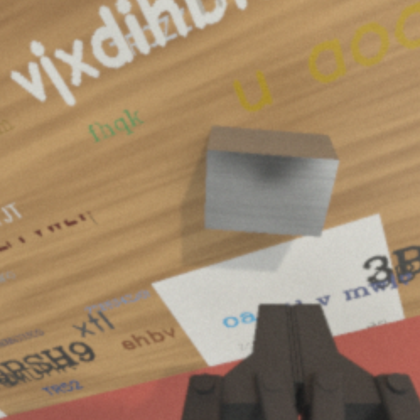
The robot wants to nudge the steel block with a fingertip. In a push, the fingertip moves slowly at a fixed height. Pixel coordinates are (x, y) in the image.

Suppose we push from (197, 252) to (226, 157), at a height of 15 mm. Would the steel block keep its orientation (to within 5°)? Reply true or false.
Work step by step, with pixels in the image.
In the image, it goes mostly up.
The center of mass is at (266, 181). Projected to the push's height, it's at (267, 185).
The push's line passes left of the center of mass.
Pushing up, left of the center of mass, turns it clockwise.
Answer: false
